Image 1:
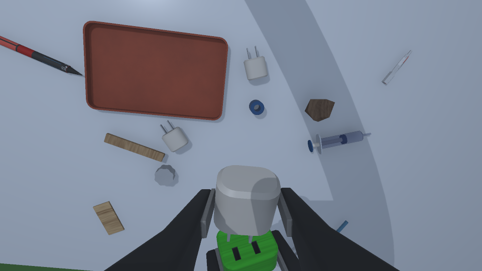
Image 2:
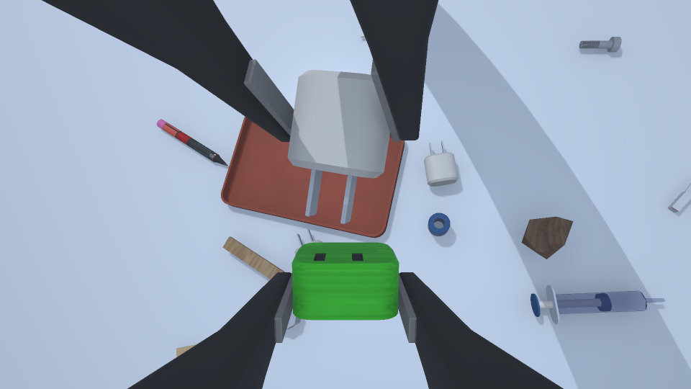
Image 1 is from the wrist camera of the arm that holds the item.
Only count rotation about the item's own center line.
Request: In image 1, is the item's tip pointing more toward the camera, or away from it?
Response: Away
